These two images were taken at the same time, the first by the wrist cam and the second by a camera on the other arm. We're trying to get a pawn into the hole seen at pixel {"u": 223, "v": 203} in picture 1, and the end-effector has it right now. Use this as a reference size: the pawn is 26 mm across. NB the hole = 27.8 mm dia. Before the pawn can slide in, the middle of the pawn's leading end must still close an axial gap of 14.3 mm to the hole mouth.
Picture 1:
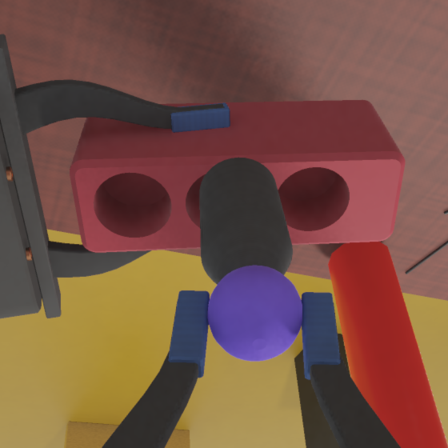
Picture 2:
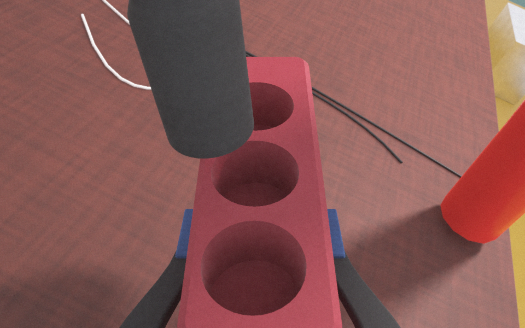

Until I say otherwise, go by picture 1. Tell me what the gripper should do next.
Swing the pawn's back end 4 degrees further from the camera, pivoting on its leading end. Shift the pawn 5.5 mm to the left and 12.6 mm further from the camera. Then slide it straight in.
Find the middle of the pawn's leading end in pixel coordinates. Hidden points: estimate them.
(238, 192)
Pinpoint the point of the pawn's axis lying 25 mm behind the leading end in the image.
(243, 230)
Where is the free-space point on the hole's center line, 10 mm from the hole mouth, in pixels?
(225, 218)
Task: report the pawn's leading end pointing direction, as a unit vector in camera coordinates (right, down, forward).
[-0.09, -0.51, 0.86]
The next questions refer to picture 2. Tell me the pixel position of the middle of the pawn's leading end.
(210, 128)
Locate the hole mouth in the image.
(255, 171)
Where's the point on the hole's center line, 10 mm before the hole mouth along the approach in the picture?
(254, 148)
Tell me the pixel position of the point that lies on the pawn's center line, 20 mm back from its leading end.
(198, 72)
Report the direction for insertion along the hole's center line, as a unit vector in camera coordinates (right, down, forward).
[0.00, 0.68, 0.73]
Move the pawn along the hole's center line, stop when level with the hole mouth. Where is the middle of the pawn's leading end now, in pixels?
(214, 161)
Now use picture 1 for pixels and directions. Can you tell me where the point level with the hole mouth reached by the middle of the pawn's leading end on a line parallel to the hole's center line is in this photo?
(235, 171)
